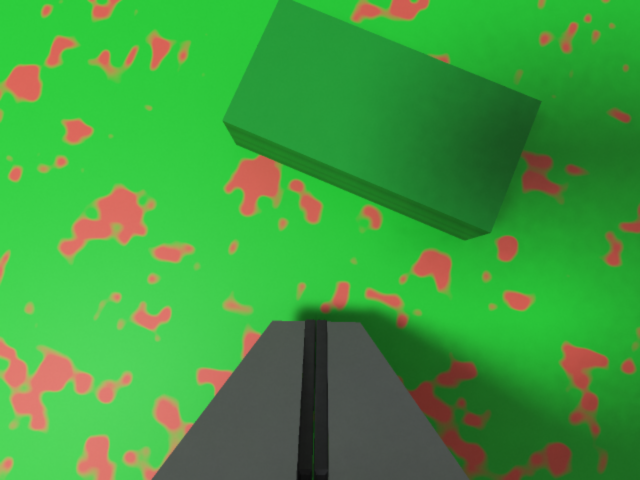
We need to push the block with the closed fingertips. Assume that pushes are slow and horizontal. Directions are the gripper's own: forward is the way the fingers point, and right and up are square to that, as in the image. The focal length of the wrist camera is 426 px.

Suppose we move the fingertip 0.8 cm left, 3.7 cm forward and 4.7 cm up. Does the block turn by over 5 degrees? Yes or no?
Yes
